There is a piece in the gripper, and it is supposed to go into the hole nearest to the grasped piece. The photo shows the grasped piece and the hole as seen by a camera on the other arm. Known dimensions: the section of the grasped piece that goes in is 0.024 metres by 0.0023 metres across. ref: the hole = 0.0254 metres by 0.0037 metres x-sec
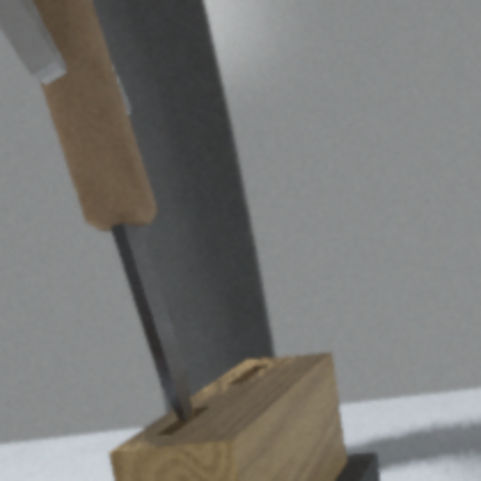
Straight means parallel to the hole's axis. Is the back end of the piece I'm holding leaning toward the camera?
No.
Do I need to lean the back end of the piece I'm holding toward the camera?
Yes.
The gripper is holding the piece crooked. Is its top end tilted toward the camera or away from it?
away
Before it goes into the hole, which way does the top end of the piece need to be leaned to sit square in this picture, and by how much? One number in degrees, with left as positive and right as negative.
-7°
